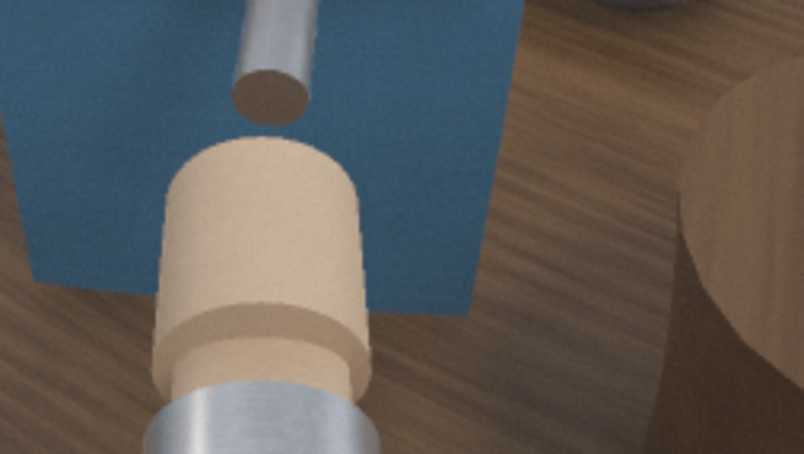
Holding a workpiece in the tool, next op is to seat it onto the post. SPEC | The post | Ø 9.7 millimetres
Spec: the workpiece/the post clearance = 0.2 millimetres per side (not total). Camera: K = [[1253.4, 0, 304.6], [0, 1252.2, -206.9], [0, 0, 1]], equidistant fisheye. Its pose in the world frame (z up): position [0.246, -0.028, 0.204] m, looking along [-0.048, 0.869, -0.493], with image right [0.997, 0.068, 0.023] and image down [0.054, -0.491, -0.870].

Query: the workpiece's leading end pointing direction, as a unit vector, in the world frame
[-0.09, 0.99, -0.09]

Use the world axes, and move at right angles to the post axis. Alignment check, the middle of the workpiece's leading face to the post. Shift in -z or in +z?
-z

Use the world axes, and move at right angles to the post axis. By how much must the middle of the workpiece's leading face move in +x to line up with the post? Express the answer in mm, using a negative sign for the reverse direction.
-0.9

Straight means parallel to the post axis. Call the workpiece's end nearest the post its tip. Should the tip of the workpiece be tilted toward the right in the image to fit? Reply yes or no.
yes

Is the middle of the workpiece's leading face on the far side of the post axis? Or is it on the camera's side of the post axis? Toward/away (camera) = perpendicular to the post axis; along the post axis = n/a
camera's side

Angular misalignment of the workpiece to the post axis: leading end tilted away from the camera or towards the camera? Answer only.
away

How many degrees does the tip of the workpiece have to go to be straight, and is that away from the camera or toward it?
6°, toward the camera

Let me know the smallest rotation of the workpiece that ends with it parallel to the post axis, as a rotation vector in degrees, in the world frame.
[5, 0, -5]
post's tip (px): (269, 98)
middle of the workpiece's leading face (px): (261, 207)
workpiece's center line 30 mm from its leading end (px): (261, 421)
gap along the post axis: 19.7 mm
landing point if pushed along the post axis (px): (277, 87)
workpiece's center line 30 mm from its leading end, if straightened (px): (232, 435)
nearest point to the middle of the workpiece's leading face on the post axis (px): (254, 217)
